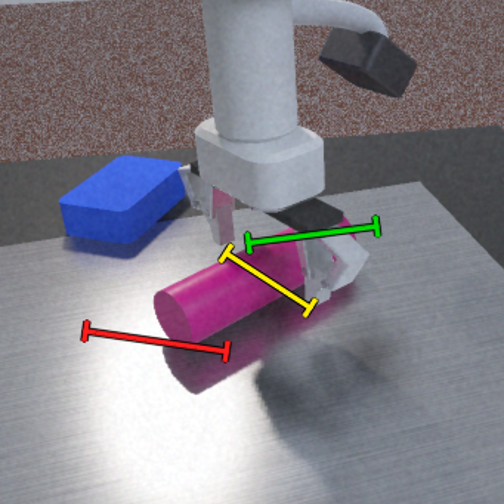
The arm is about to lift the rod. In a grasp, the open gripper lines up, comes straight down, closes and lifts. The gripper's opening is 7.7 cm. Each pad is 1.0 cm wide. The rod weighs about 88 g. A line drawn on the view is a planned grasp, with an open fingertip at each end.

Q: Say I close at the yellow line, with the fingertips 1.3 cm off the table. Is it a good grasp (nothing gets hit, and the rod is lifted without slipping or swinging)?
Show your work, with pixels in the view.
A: Open fingertips: (226, 253) and (310, 307)
Way in: clear.
The fingers overlap it by 2.0 cm from their tips.
Width at the pads: 3.2 cm
Once gripped, the pads press on it head-on.
Weight: about 88 g
Center of mass: (261, 273), 0.2 cm horizontally from the middle of where it's gripped
The pads can hold that.
Answer: Yes.
